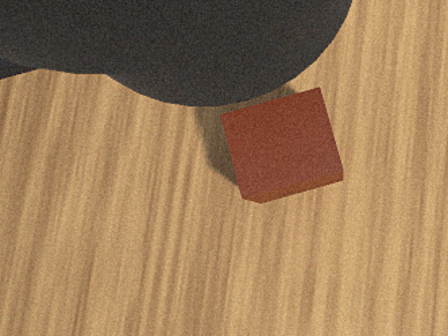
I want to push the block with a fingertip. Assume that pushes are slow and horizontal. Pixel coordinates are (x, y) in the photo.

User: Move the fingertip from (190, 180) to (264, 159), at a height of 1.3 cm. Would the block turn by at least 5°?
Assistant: No
